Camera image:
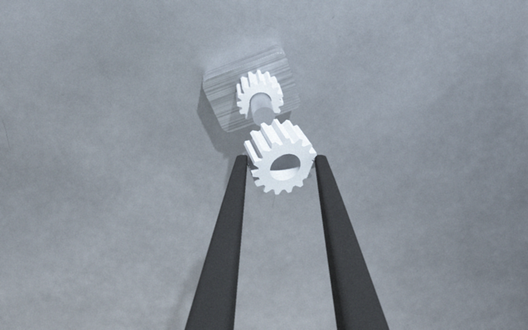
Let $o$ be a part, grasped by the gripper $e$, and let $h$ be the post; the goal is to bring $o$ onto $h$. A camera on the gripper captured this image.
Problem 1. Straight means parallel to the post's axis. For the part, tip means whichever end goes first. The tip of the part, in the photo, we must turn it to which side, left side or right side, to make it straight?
right
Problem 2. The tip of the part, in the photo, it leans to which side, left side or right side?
left
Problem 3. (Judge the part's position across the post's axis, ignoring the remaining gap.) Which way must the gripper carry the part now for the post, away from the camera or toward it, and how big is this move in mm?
Away from the camera, 14.7 mm.
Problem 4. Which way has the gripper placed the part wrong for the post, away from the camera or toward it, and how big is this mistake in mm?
Toward the camera, 14.7 mm.
